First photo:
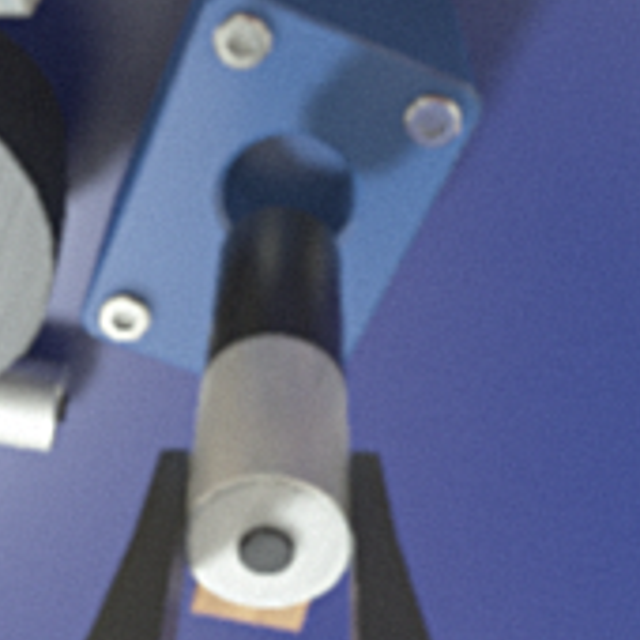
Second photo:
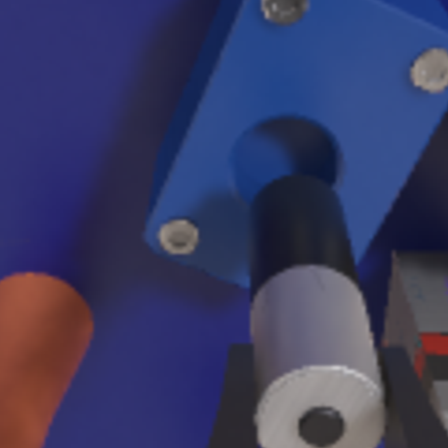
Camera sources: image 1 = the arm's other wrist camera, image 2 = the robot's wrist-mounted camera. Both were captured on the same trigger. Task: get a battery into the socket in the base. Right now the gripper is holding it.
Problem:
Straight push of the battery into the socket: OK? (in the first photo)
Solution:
Yes. It's lined up and straight, so push it straight in.
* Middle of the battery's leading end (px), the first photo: (279, 260)
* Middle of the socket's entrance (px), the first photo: (288, 199)
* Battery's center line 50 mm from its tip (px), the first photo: (266, 546)
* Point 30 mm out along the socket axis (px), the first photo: (283, 324)
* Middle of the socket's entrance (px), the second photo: (285, 171)
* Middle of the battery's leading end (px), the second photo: (295, 218)
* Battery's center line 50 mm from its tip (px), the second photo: (321, 423)
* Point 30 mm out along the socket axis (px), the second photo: (295, 258)
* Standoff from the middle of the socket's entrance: 17 mm
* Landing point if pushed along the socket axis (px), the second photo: (289, 173)
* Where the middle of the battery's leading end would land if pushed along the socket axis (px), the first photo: (283, 197)
